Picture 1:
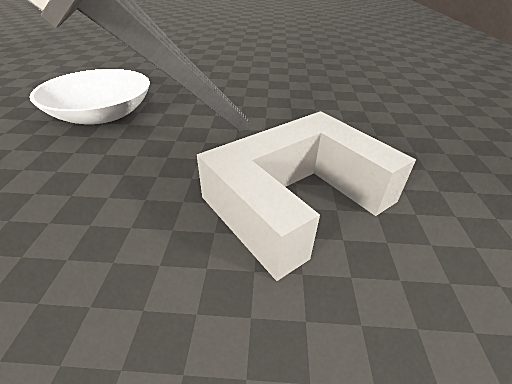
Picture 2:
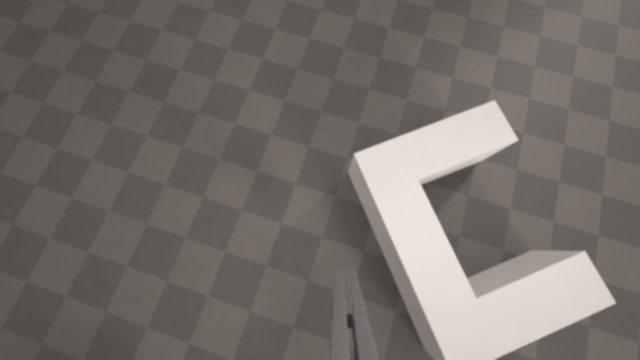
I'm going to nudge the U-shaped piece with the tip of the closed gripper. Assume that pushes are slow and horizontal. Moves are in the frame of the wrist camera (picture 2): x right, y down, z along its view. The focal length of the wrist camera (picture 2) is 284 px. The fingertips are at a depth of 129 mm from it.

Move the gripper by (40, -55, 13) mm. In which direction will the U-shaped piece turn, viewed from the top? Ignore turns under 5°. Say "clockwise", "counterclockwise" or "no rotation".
clockwise
